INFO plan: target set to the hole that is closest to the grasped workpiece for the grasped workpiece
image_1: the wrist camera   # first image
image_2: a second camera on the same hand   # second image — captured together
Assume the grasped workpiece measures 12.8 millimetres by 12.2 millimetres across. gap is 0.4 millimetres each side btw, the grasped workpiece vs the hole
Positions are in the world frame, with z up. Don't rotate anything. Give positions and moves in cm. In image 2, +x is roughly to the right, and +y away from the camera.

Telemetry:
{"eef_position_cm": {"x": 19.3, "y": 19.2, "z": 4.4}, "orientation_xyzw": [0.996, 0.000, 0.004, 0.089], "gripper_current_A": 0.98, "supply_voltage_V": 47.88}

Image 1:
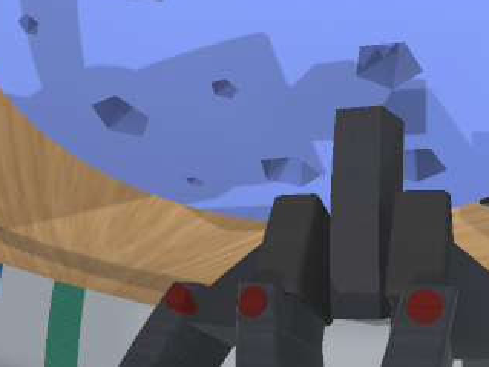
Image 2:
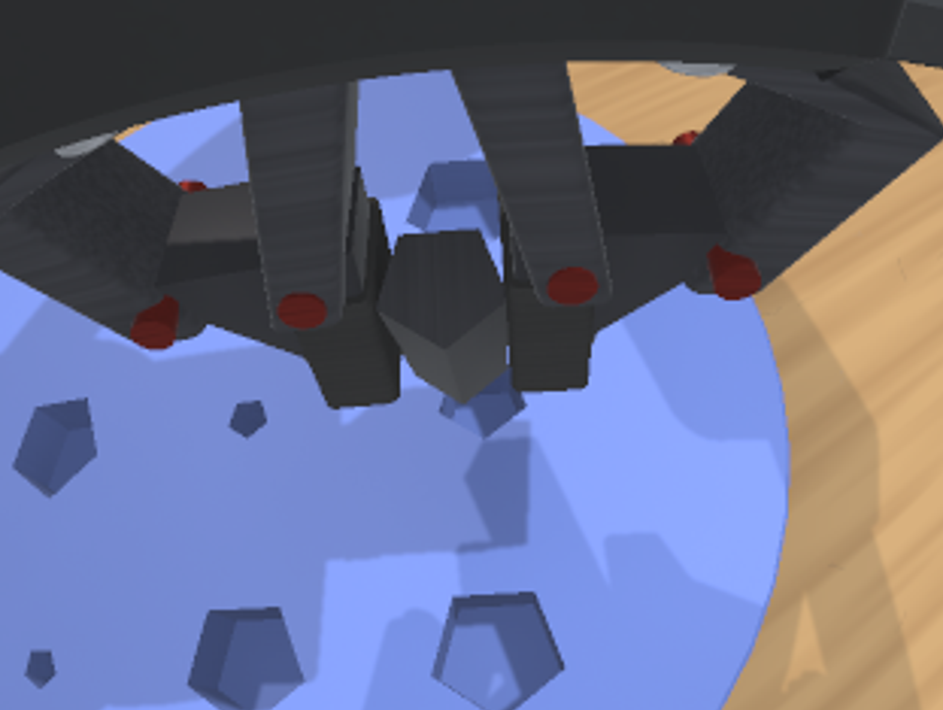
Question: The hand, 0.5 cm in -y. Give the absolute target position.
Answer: {"x": 19.3, "y": 18.7, "z": 4.4}
